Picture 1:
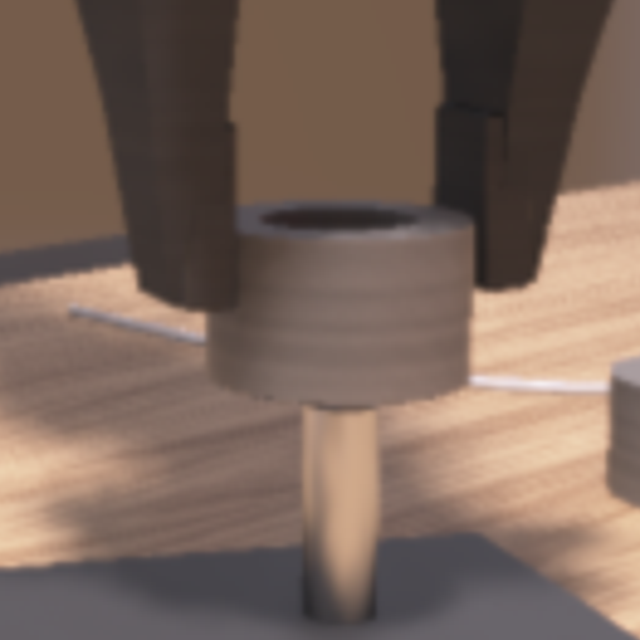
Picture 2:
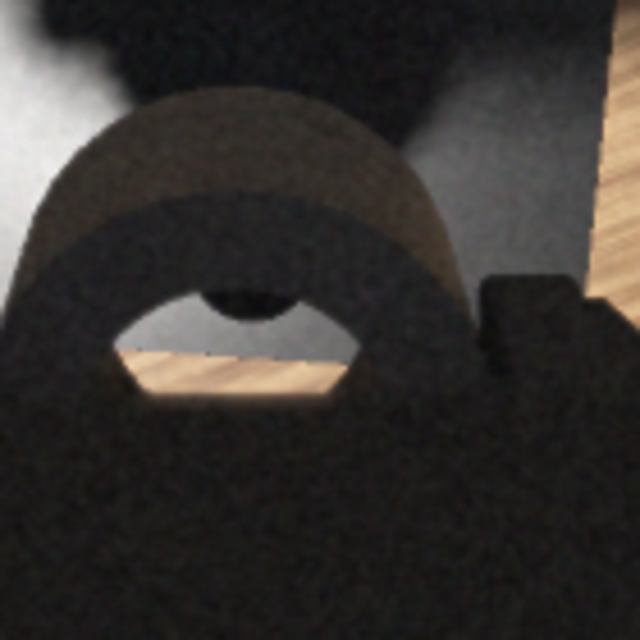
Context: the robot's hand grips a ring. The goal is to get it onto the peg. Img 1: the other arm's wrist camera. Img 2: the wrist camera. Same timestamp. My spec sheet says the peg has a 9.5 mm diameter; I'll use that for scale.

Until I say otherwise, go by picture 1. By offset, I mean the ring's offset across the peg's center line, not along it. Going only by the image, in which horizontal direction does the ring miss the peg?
Leftward
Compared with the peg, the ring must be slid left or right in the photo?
Right
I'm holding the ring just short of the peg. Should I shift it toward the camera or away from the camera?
I should shift it away from the camera.
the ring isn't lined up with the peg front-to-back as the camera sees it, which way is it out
forward, toward the camera
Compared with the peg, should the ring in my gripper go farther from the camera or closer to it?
It should go farther from the camera.
